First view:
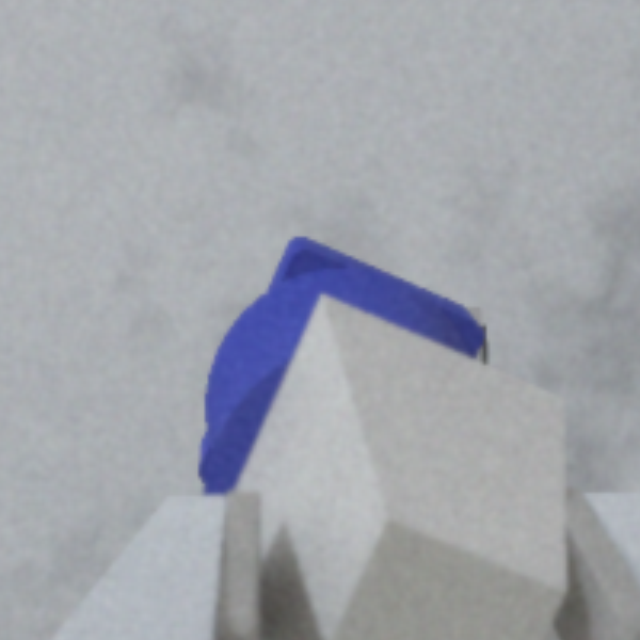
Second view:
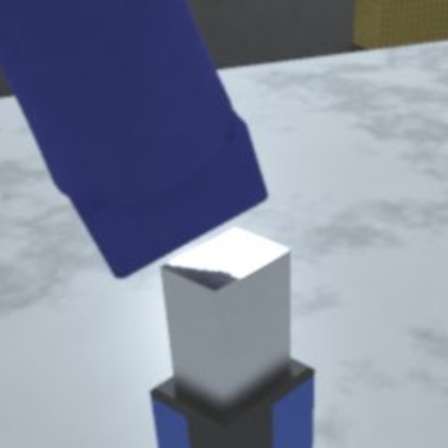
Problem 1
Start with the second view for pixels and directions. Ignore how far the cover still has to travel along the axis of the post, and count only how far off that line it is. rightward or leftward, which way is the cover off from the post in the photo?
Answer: leftward
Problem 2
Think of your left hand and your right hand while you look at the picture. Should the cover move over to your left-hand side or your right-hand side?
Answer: It should move over to the right-hand side.
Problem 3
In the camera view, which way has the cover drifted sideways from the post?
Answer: To the left
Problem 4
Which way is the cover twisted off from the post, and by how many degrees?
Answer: Clockwise, 24°
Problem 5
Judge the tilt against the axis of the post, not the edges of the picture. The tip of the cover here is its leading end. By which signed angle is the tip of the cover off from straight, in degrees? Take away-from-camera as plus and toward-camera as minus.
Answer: +16°
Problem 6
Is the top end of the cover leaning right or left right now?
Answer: Left
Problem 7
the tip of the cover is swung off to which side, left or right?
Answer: right
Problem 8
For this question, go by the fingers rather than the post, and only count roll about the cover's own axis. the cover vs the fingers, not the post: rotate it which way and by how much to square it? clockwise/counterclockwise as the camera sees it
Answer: counterclockwise, 24°
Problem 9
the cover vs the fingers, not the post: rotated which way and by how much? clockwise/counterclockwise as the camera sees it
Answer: clockwise, 24°
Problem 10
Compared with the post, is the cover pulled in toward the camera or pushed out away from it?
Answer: Pushed out
